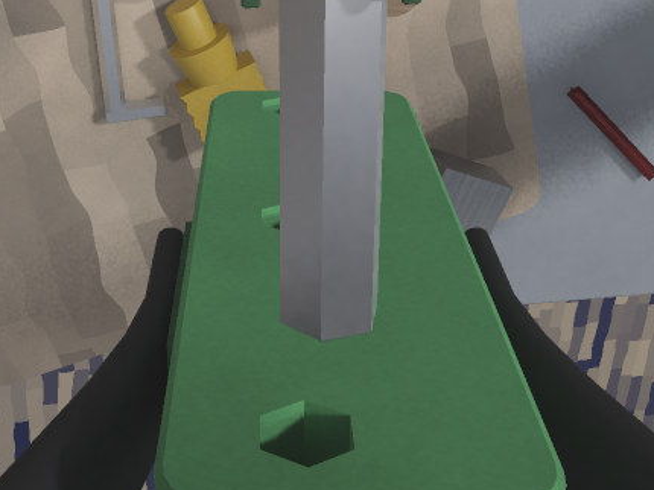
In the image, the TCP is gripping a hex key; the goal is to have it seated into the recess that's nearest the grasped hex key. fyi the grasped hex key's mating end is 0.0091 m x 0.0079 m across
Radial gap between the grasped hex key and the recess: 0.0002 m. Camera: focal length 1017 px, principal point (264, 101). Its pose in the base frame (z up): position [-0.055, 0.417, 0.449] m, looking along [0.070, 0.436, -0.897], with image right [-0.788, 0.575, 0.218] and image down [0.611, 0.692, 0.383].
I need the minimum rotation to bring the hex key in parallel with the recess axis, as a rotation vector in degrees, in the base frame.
[0, 0, 0]
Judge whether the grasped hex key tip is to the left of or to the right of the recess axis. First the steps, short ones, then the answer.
Tip at (328, 318), recess at (306, 432)
Gap along the axis ≈ 10.5 mm
Pushed straight in, it lands at (326, 420)
Its miss has a component of 20.1 px to the right
Scale that way ≈ 11.13 px/mm
Offset = 20.1 / 11.13 = 1.8 mm
=> Right
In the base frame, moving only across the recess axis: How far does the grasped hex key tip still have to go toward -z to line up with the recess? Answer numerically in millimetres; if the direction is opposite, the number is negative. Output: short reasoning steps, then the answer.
Move to the right ≈ -1.8 mm, along [-0.78, 0.56, 0.28]
Move further from the camera ≈ -1.8 mm, along [-0.18, 0.22, -0.96]
z: -1.8 × 0.28 + -1.8 × -0.96 = 1.2 mm
=> -1.2
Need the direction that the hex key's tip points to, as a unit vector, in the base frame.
[0.60, 0.80, 0.08]
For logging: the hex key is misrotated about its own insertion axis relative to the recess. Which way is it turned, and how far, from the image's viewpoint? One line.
clockwise 12 degrees
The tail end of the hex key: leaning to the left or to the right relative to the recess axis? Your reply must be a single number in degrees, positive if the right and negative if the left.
0
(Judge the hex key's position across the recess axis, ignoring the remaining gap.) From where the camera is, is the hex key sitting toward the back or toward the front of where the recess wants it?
back
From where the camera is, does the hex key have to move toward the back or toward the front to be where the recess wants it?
front
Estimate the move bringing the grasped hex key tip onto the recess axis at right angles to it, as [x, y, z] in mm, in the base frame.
[1.7, -1.4, 1.2]
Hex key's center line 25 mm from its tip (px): (333, 41)
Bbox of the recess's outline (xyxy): [259, 401, 354, 465]
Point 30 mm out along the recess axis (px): (311, 115)
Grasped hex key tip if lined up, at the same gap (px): (307, 328)
